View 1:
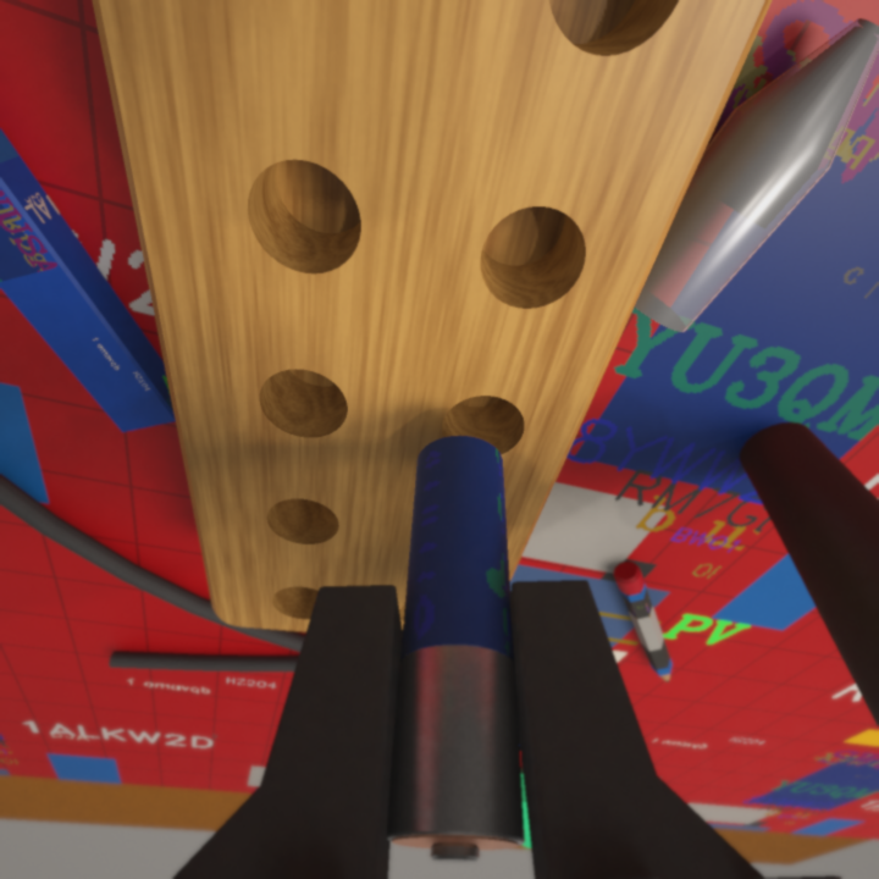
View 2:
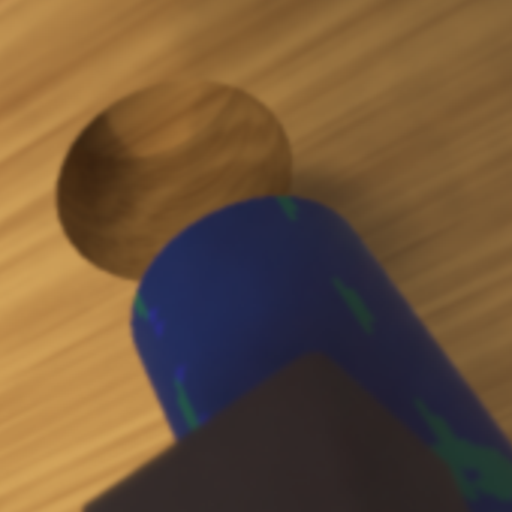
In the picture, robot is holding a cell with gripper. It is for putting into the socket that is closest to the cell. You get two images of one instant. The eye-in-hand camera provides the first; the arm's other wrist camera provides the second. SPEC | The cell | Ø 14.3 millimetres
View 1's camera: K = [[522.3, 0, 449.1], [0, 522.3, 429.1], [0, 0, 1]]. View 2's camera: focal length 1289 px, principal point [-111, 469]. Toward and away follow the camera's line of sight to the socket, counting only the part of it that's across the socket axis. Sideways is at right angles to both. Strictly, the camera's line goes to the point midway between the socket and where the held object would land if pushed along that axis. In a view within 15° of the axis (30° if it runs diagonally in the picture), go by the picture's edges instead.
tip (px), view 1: [459, 462]
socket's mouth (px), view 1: [483, 428]
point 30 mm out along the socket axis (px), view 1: [497, 573]
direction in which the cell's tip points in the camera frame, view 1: [0.02, -0.73, 0.68]
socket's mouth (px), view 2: [172, 187]
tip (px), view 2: [246, 298]
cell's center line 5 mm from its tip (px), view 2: [273, 347]
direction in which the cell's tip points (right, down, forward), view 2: [-0.11, -0.65, 0.75]
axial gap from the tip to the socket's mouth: 8 mm
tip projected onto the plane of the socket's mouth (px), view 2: [221, 223]
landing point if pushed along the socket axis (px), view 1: [458, 431]

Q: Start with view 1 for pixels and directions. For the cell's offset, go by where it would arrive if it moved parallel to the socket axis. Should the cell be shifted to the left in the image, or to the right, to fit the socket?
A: It should be shifted to the right.

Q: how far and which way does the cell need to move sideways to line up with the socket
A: 4 mm right

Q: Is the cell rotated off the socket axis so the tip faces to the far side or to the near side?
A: near side

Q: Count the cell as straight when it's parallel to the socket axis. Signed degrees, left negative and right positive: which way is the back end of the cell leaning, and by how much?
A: -3°

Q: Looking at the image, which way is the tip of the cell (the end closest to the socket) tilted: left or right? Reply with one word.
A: right

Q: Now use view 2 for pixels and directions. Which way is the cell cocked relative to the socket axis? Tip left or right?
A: left

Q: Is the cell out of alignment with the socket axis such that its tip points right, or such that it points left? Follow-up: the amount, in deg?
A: left, 7 deg
